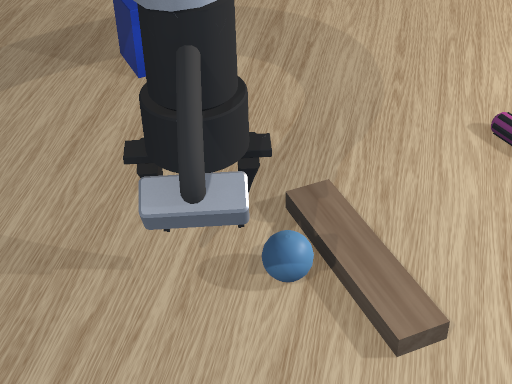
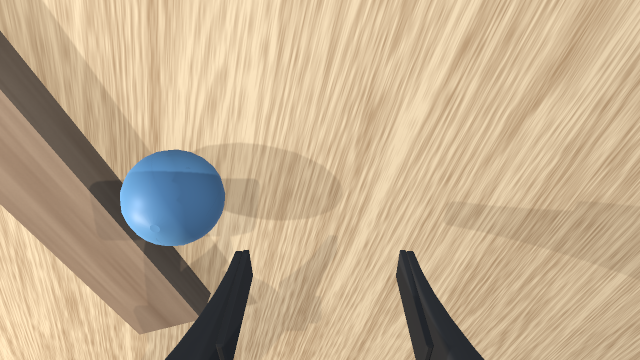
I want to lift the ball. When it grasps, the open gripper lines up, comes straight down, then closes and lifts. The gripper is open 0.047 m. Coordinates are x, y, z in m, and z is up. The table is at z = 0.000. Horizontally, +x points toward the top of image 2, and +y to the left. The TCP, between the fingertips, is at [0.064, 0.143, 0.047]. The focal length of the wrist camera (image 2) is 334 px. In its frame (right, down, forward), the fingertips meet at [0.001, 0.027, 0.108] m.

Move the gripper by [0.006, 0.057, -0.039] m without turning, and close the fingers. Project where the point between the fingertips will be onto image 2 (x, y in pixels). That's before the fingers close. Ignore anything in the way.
[186, 182]

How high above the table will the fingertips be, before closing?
0.008 m

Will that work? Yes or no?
Yes

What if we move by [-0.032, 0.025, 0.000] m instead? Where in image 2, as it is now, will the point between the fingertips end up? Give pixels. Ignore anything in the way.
[255, 324]

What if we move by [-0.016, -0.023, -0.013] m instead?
[385, 269]
